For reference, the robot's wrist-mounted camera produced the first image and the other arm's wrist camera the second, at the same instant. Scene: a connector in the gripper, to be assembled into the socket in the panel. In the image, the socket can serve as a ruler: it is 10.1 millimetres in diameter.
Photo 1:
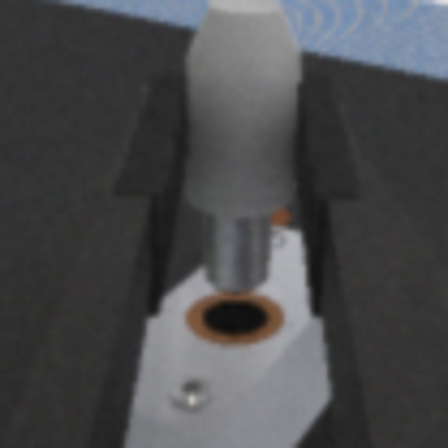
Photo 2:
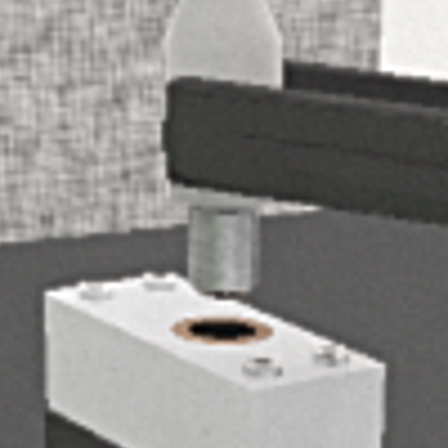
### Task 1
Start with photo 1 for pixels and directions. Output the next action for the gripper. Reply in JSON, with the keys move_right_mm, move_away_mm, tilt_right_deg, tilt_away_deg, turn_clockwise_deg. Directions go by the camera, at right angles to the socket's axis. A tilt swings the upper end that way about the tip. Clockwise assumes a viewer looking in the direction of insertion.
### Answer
{"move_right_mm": 0.0, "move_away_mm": 0.0, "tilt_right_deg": 0, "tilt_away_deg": 0, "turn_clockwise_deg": 0}
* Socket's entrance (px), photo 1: (235, 317)
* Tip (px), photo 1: (236, 282)
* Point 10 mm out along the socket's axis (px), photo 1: (237, 254)
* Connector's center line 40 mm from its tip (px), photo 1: (245, 18)
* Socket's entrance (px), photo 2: (222, 330)
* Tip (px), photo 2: (222, 293)
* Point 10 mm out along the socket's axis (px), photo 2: (222, 262)
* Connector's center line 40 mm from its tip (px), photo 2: (223, 2)
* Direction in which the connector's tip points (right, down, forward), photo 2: [-0.06, 0.90, 0.44]
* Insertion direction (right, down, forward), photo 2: [-0.06, 0.90, 0.44]
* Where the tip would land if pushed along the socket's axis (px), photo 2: (222, 330)
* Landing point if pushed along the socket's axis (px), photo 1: (235, 317)
